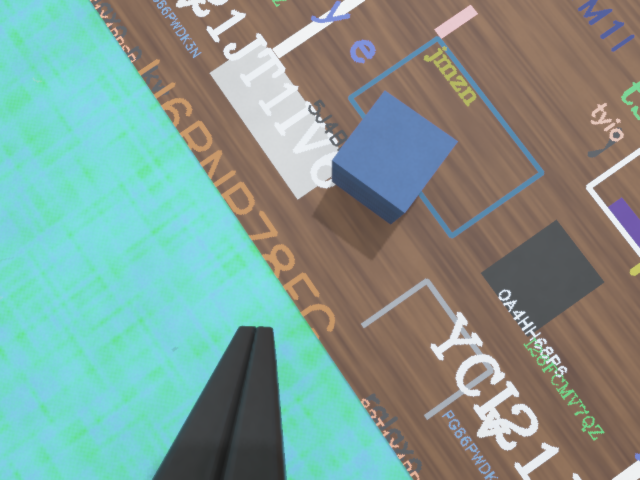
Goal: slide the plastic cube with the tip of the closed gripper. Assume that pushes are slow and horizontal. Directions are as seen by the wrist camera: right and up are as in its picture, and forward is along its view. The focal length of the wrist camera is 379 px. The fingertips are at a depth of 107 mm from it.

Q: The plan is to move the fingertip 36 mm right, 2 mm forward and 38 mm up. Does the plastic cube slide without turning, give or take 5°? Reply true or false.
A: false
